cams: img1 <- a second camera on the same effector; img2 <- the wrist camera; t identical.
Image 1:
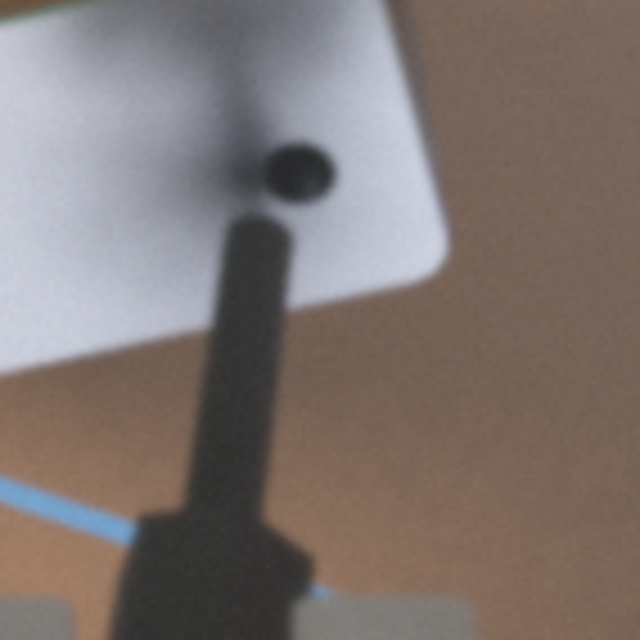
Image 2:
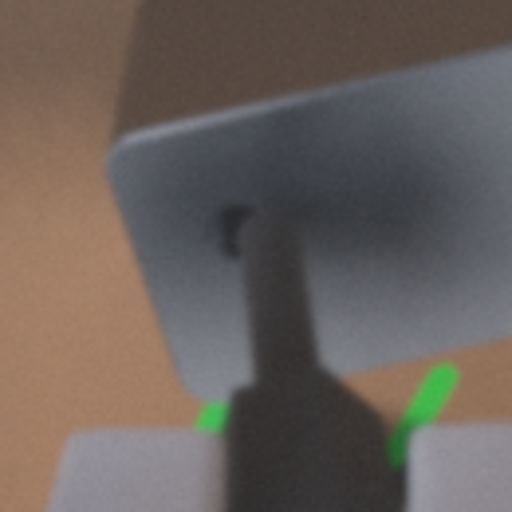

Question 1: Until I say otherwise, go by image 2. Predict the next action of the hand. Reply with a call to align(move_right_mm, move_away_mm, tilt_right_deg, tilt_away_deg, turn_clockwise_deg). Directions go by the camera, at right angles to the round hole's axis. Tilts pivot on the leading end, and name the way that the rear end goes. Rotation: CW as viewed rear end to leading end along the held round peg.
align(-2.8, 3.0, -5, 7, 0)
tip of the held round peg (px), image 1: (259, 240)
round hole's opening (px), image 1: (299, 174)
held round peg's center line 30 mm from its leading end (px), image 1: (214, 570)
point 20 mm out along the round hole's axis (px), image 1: (305, 343)
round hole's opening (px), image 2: (237, 232)
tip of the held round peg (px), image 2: (269, 235)
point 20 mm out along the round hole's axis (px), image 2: (225, 383)
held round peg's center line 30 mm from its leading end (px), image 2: (296, 440)
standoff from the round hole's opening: 4.4 mm
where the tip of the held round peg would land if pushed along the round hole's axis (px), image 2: (270, 205)
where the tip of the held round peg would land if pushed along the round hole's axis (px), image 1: (258, 206)
